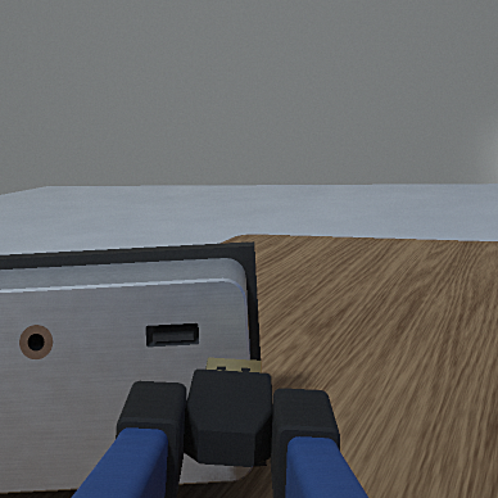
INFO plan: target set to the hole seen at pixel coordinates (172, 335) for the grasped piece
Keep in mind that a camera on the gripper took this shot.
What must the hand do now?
Turn the grasped piece 6° anticlockwise, as seen from its tail end. Shift the grasped piece 15.1 mm to the left and 2.1 mm toward the viewer. Then slide it straight in.
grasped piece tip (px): (234, 368)
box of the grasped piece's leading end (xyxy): [206, 356, 261, 381]
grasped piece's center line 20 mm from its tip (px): (229, 411)
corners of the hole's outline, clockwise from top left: (145, 325), (198, 322), (199, 344), (146, 347)
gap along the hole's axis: 8.3 mm
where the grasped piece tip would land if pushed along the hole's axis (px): (234, 355)
